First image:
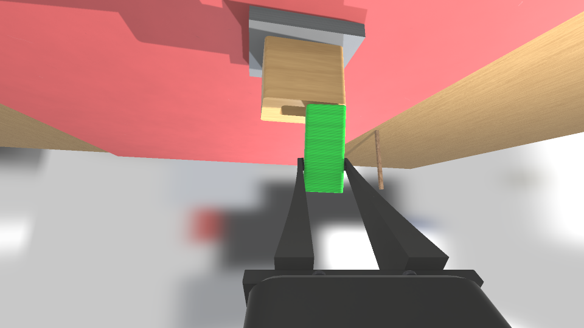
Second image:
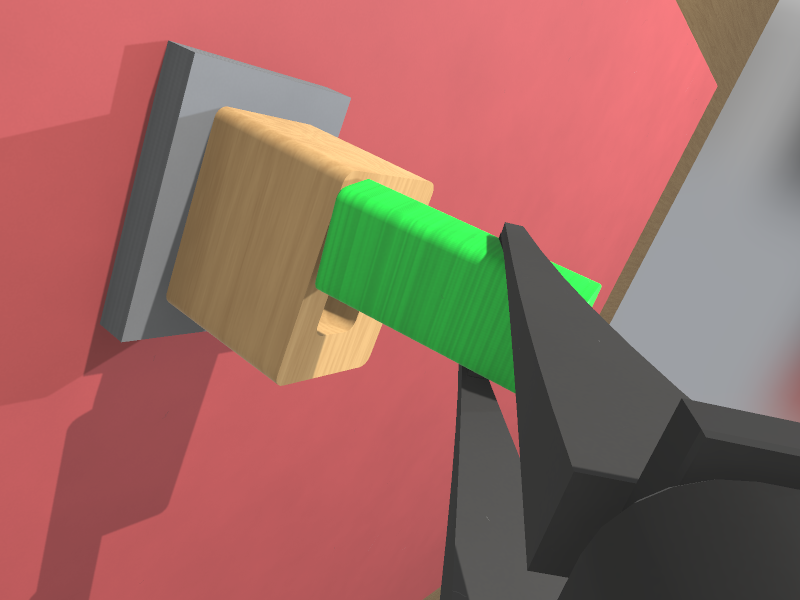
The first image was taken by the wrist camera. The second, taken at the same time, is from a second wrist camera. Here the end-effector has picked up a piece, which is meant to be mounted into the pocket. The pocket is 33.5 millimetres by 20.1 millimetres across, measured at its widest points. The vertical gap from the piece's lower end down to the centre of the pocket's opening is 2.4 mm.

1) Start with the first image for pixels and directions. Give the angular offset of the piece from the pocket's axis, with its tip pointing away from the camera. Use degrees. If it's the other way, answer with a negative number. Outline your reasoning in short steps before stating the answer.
If it were straight, the piece would be seen about 64° from end-on
It's seen about 75° from end-on
Its rear end leans 75 - 64 = 11° farther from the camera, so its tip points closer to the camera
=> -11

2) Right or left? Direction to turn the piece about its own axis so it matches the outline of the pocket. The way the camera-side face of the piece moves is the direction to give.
Right

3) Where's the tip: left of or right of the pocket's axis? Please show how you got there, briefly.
Tip at (325, 107), pocket at (298, 111)
Gap along the axis ≈ 2.4 mm
Pushed straight in, it lands at (325, 104)
Its miss has a component of 26.9 px right
Scale that way ≈ 1.12 px/mm
Offset = 26.9 / 1.12 = 24.0 mm
=> Right

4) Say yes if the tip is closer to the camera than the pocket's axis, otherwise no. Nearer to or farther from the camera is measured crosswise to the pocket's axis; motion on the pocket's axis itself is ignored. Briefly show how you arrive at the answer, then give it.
The first image: tip at (325, 107), pocket at (298, 111)
The second image: tip at (342, 234), pocket at (350, 288)
Let g be the gap along the axis, d the offset away from the first image's camera, and s the offset to the right in the first image
s ≈ 23.9 mm
In the first image it looks -3.0 mm out along the axis: 0.91 g + 0.42 d - 0.03 s = -3.0
In the second image it looks -12.4 mm across the axis (down is positive): -0.61 d - 0.79 s = -12.4
Solving: g = 2.4 mm, d = -10.6 mm
=> Yes

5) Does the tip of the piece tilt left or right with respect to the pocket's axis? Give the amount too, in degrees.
3° right

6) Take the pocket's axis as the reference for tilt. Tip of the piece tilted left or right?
Right
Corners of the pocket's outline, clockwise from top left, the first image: (281, 105), (319, 108), (312, 117), (279, 114)
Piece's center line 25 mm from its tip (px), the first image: (324, 136)
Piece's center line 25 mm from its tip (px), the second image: (415, 270)
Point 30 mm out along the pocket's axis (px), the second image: (422, 332)
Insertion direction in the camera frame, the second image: [-0.75, -0.46, 0.47]
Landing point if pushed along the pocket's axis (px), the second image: (336, 230)
